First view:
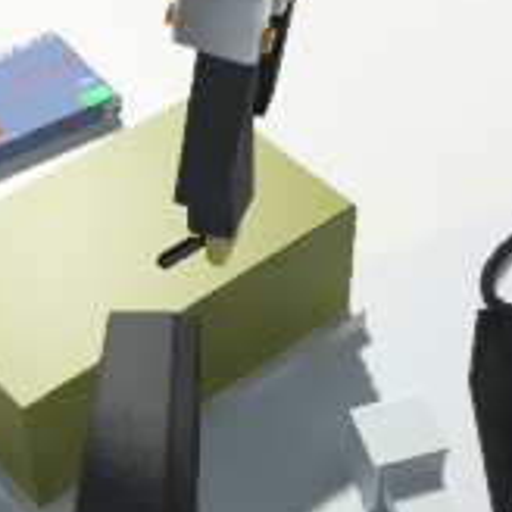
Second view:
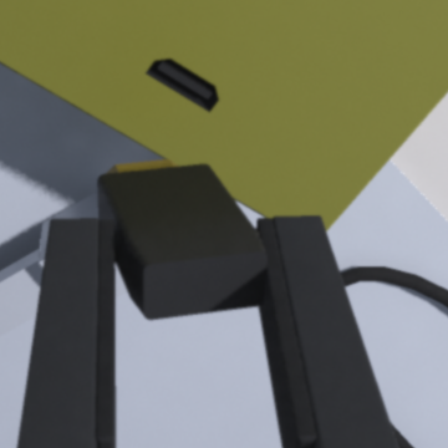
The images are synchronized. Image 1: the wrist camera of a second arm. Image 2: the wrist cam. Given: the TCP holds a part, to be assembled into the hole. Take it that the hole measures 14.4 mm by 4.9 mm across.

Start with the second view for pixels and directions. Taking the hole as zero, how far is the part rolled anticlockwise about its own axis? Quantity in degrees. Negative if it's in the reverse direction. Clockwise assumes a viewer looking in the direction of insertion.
+34

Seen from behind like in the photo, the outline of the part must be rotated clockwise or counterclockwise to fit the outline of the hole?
clockwise

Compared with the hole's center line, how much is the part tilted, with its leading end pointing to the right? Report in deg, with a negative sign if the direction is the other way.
-11

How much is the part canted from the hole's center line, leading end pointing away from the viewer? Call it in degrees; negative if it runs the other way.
+2

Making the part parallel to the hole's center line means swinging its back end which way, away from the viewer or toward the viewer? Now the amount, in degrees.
2 degrees away

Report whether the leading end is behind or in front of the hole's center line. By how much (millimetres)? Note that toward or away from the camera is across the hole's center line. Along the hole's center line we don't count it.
11.0 mm behind

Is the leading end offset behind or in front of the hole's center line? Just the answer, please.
behind
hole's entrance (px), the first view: (181, 250)
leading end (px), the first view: (222, 249)
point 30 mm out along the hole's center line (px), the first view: (177, 151)
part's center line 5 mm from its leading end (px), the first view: (222, 230)
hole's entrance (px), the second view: (185, 82)
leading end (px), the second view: (142, 172)
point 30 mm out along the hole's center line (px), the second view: (200, 156)
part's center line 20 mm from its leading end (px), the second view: (170, 222)
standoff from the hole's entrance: 11.6 mm
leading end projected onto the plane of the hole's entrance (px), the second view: (139, 144)
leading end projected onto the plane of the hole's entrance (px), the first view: (222, 285)

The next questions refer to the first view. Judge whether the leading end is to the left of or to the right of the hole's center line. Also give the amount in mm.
9.2 mm right

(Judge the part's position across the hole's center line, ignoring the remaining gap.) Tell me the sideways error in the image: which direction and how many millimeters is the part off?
Right, 9.2 mm
